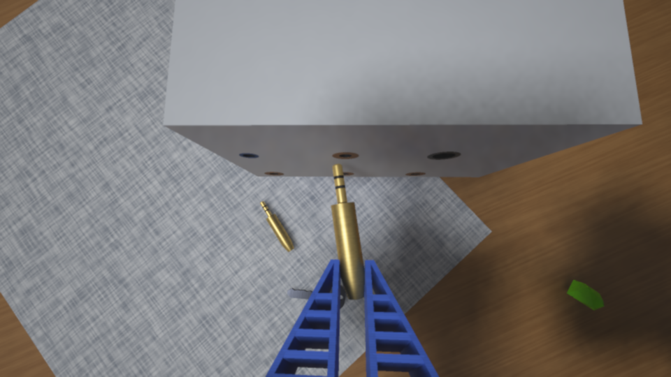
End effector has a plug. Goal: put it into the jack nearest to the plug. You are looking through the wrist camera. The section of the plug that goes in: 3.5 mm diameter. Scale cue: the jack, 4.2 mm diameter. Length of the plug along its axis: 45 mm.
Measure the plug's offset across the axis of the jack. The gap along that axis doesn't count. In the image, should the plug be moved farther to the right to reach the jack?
Yes
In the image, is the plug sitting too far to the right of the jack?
No
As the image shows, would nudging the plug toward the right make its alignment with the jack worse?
No
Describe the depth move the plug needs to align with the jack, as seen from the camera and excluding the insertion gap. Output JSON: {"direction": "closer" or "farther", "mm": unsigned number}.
{"direction": "closer", "mm": 6.8}
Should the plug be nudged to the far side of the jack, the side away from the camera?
No
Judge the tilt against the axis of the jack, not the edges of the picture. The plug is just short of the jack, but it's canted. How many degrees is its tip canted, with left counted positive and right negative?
+8.3°
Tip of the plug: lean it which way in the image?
Right
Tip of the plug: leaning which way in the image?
Left
